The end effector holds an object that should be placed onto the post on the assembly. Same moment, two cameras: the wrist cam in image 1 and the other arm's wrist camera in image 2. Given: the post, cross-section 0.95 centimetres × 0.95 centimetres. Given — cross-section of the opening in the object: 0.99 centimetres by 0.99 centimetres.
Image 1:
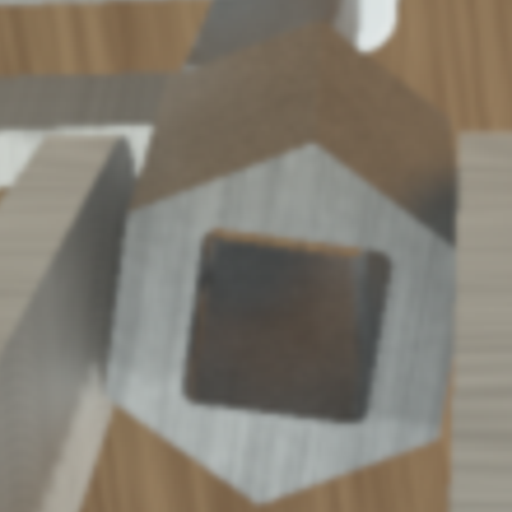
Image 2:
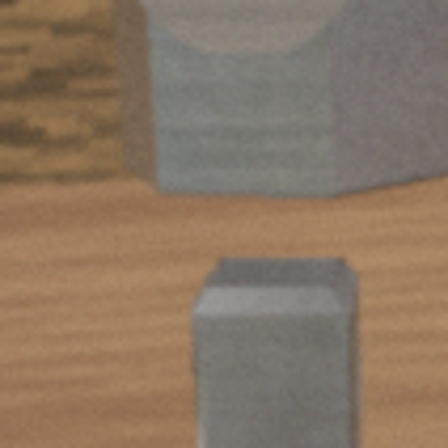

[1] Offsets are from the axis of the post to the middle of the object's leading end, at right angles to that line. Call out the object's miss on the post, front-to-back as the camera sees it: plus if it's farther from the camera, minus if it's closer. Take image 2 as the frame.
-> +3.2 mm

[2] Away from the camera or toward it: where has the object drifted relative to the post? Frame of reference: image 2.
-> Away from it

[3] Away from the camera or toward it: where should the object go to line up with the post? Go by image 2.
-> Toward it

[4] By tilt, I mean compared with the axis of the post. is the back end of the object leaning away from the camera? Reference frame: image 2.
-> yes

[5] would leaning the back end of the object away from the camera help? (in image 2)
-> no

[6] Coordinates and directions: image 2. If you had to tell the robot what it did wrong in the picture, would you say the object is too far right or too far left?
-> I'd say it's too far right.
